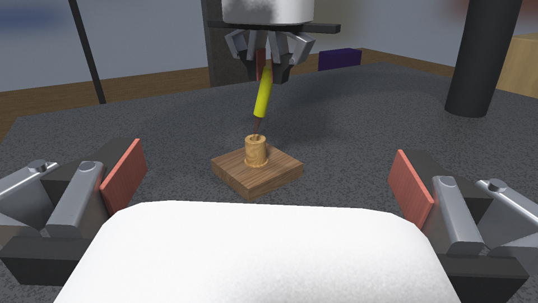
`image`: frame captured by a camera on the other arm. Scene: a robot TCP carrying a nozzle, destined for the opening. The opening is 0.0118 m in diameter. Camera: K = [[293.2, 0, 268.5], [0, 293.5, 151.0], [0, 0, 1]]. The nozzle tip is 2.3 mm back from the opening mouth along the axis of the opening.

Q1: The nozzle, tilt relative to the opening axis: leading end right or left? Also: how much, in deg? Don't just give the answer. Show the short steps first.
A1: Leading end at (253, 137)
50 mm back along its center line: (264, 91)
If it were straight, that would be at (251, 89)
The difference has a component of 12.8 px right
At about 1.06 px/mm, that's 12.8 / 1.06 = 12.1 mm
Its rear end leans asin(12.1 / 50) = 14° that way, so its leading end points left
Answer: left, 14°
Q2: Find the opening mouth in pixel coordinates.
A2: (255, 138)
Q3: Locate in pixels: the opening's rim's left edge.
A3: (249, 138)
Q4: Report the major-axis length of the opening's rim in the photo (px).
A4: 11 px
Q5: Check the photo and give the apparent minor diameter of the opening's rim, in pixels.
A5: 5 px
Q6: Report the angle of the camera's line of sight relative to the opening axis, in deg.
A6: 64°
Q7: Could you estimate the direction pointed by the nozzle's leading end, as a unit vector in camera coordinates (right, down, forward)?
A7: [-0.23, 0.84, 0.50]
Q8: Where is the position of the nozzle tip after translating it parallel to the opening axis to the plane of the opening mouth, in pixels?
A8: (254, 139)
